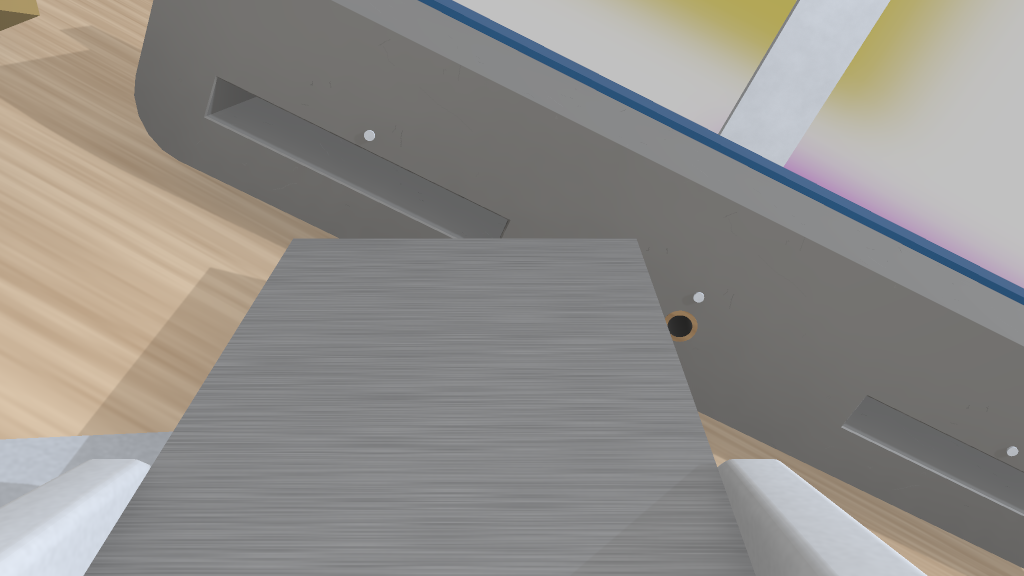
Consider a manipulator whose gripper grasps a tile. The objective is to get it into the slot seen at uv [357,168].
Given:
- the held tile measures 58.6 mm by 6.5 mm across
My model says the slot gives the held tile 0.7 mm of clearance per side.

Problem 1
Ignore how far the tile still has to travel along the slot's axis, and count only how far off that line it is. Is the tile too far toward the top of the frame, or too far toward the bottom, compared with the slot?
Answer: Too far toward the bottom
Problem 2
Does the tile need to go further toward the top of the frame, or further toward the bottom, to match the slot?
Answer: Further toward the top
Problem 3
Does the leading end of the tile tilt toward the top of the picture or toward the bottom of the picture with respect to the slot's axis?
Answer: up
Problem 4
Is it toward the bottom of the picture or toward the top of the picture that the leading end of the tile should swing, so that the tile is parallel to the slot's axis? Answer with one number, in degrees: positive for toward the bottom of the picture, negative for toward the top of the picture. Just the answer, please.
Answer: 4
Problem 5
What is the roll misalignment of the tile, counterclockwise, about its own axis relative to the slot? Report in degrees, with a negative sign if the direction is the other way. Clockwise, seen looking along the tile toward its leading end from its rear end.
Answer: 25
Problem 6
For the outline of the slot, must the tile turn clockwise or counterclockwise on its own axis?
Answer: clockwise
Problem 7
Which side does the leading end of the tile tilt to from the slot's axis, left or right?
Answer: left
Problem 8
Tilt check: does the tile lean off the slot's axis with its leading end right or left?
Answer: left
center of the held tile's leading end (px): (465, 255)
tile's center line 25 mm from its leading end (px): (456, 327)
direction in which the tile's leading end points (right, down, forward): [0.00, -0.46, 0.89]
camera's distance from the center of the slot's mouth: 15.2 cm
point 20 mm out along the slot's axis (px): (318, 199)
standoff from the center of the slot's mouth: 15 mm
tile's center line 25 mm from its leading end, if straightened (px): (432, 316)
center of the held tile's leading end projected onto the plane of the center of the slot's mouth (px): (480, 226)
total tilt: 9°
